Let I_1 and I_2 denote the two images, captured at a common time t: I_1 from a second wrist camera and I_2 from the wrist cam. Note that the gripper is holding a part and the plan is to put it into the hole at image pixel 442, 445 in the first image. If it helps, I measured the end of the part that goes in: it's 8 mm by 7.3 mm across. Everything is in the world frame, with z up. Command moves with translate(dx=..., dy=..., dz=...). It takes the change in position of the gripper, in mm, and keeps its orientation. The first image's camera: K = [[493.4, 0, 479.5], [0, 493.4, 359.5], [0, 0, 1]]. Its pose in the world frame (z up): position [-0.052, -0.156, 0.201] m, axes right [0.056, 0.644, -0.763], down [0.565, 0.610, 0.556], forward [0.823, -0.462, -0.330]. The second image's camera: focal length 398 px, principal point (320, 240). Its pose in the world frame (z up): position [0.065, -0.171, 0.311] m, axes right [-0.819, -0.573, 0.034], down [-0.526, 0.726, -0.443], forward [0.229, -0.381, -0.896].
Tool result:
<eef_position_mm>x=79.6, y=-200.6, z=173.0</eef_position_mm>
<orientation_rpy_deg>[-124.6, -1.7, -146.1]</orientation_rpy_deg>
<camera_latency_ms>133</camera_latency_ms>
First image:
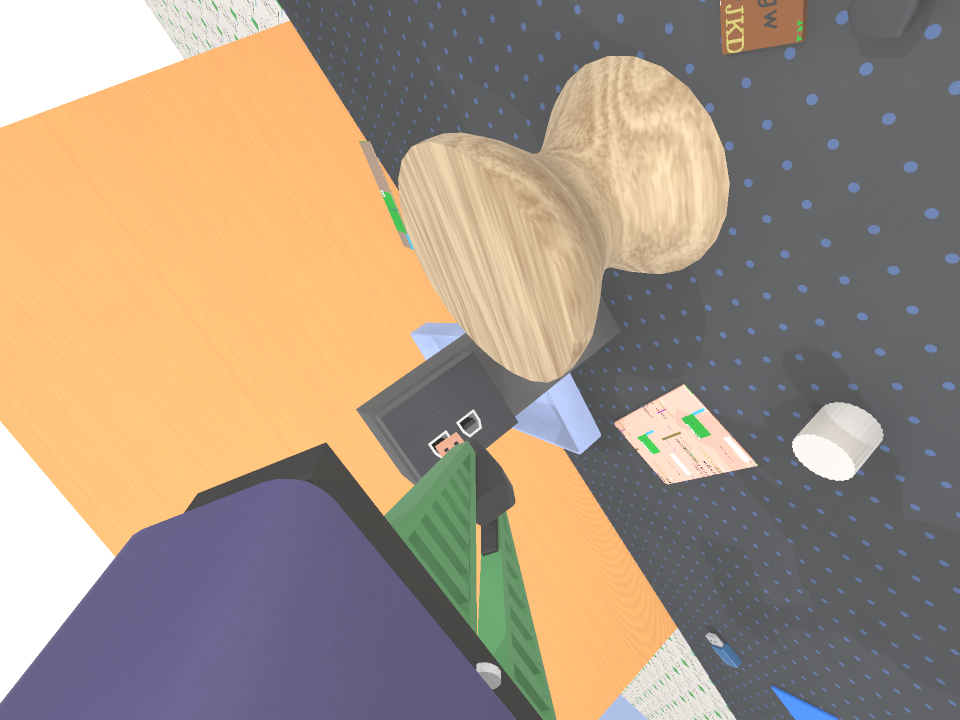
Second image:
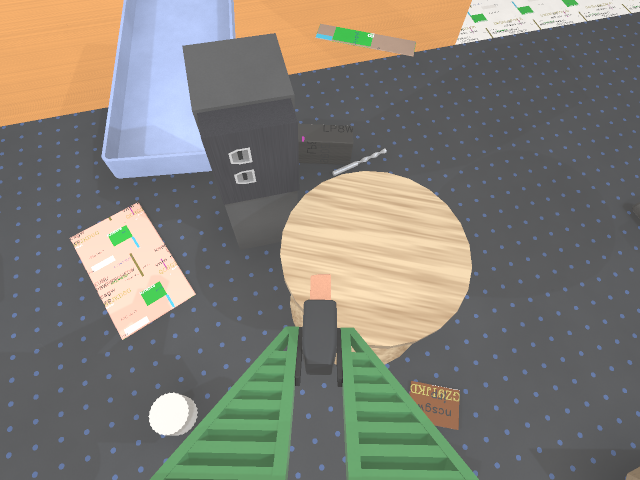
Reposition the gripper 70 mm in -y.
translate(dx=0.0, dy=-70.0, dz=0.0)
